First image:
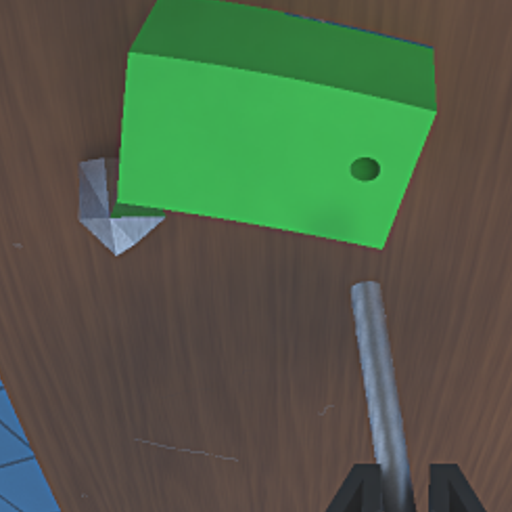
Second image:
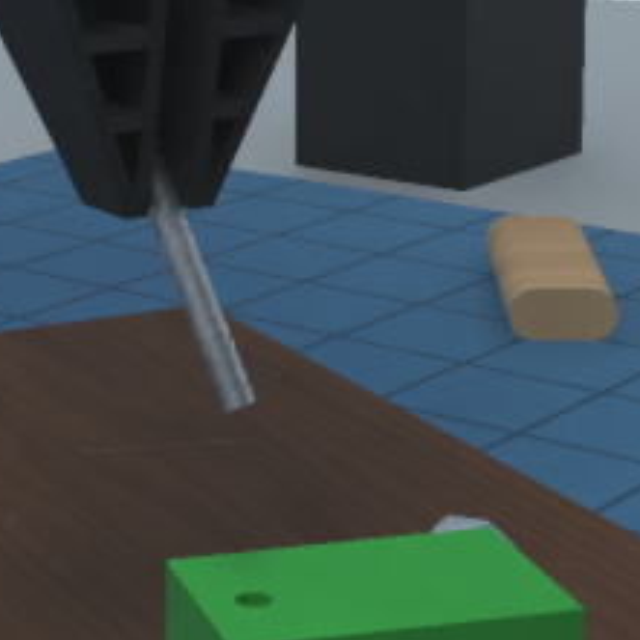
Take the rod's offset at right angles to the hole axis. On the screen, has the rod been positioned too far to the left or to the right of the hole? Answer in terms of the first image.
It has been positioned too far to the right.

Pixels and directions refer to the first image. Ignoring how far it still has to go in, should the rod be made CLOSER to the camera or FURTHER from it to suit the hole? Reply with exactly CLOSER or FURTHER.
CLOSER

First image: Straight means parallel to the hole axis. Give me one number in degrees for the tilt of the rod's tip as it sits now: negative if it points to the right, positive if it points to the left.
+10.7°

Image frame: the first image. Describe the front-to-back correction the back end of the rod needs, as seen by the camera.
Leaning toward the camera

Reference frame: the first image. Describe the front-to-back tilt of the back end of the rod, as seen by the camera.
Leaning away from the camera
